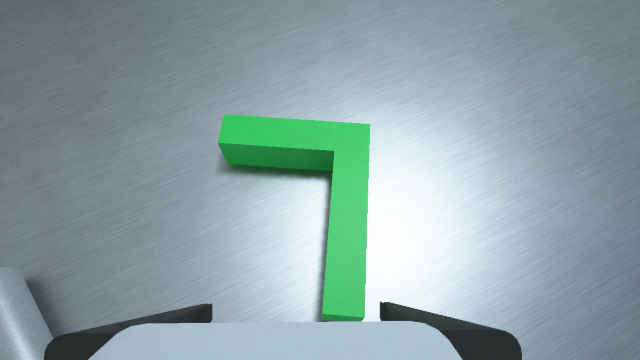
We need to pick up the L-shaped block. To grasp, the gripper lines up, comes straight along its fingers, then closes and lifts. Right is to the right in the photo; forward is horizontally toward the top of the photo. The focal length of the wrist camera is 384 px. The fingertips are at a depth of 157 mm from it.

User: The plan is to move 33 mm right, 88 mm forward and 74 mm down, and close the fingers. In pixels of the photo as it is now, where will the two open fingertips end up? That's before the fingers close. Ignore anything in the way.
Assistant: (305, 189) and (405, 188)

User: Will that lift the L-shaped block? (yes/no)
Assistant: yes
